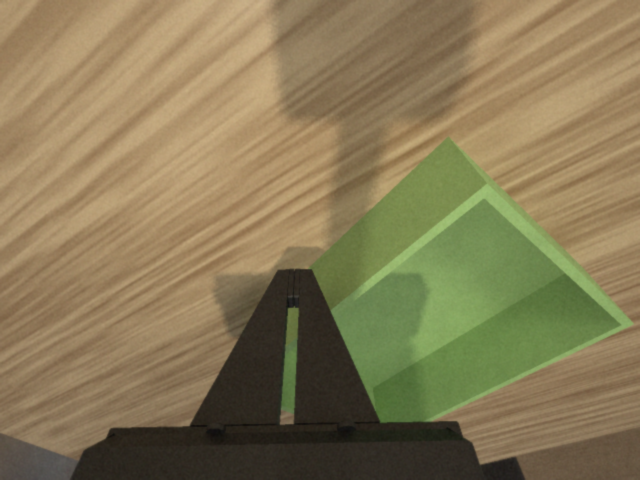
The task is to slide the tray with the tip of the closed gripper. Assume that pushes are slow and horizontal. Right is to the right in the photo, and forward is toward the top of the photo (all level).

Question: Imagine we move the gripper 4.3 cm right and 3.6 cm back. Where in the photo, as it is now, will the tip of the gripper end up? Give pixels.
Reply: (380, 324)

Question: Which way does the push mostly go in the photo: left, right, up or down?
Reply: right

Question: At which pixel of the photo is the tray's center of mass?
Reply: (403, 317)

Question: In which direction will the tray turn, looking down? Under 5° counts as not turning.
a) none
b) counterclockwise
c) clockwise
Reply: a

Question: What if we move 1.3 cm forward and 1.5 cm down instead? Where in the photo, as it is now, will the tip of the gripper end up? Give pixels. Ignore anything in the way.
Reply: (294, 232)

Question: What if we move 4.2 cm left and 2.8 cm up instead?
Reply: (182, 325)

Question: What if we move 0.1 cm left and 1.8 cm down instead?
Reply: (294, 248)

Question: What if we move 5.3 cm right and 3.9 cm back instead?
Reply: (400, 328)
